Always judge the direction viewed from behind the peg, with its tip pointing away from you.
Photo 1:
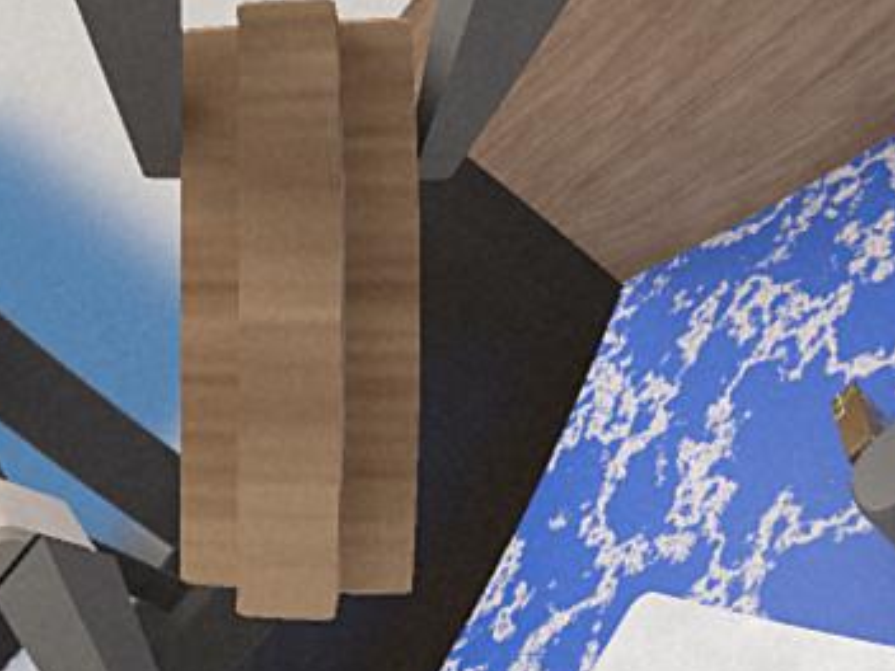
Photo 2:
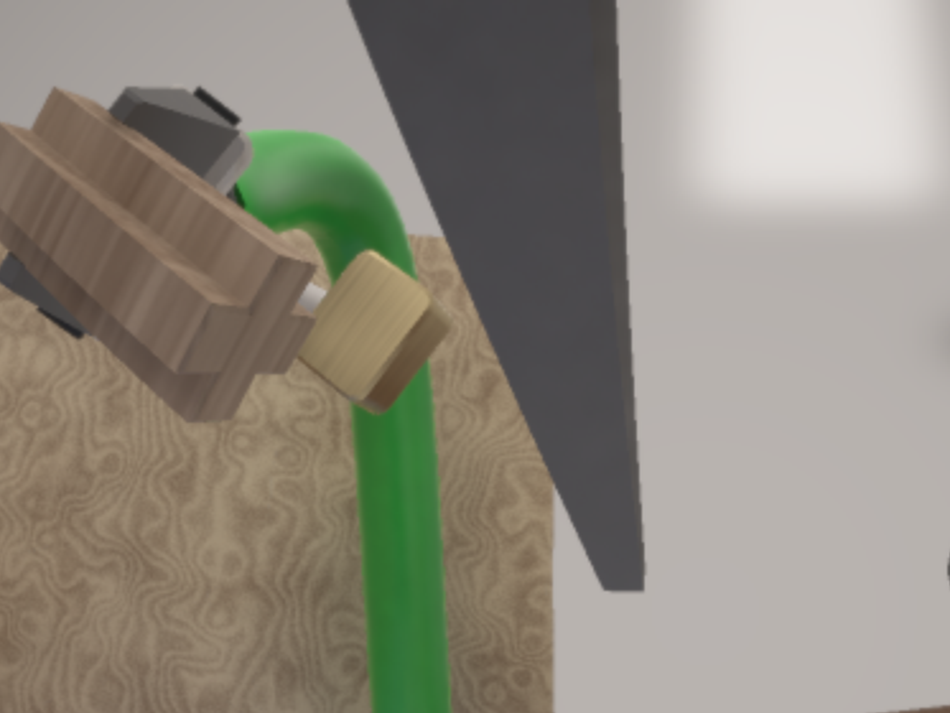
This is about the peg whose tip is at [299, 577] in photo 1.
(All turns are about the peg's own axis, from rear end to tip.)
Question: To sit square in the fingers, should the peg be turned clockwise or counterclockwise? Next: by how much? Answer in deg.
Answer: 13° counterclockwise
